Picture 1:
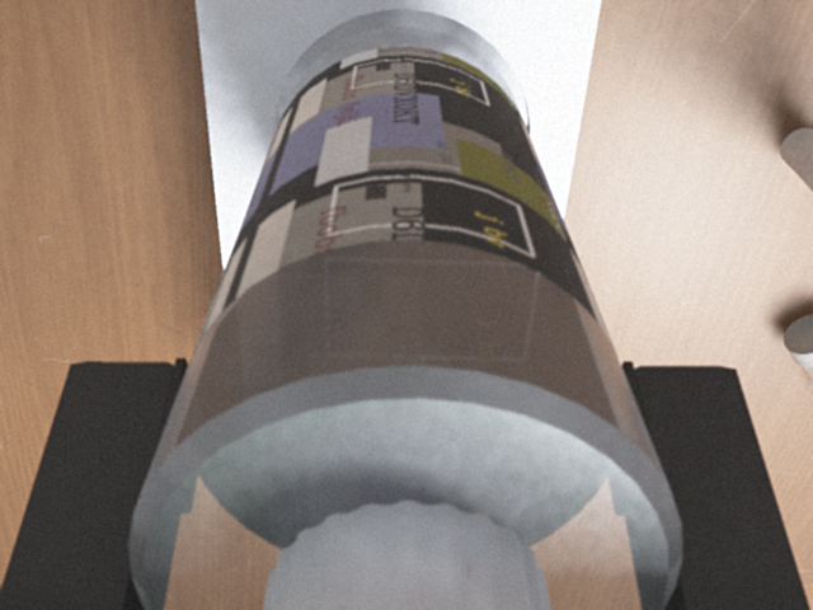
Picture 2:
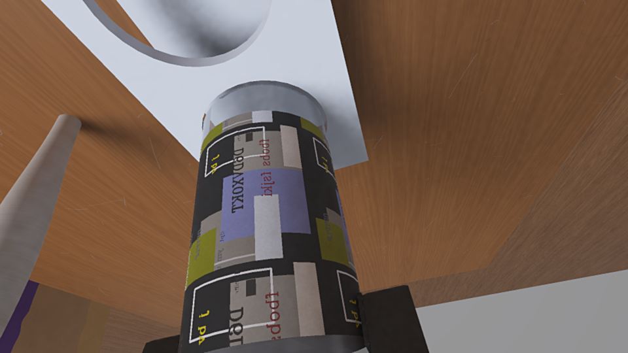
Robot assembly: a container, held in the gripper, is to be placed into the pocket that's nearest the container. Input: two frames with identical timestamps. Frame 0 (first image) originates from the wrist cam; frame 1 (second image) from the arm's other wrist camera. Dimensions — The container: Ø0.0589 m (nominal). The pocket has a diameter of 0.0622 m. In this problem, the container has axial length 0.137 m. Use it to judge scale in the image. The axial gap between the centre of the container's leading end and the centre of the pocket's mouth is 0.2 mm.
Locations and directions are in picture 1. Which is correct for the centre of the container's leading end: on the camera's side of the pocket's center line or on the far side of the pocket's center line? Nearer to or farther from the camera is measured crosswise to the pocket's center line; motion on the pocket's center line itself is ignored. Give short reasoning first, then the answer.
Picture 1: leading end at (402, 149), pocket at (401, 143)
Picture 2: leading end at (265, 130), pocket at (266, 132)
Let g be the gap along the axis, d the offset away from picture 1's camera, and s the offset to the right in picture 1
s ≈ 0.0 mm
In picture 1 it looks 1.5 mm out along the axis: 0.37 g + 0.93 d = 1.5
In picture 2 it looks -0.8 mm out along the axis: 0.7 g - 0.65 d + 0.28 s = -0.8
Solving: g = 0.3 mm, d = 1.5 mm
Final answer: Far side
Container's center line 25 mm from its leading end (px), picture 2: (267, 169)
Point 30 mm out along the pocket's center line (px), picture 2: (269, 179)
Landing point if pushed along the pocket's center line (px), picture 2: (265, 130)
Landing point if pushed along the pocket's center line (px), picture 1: (402, 149)
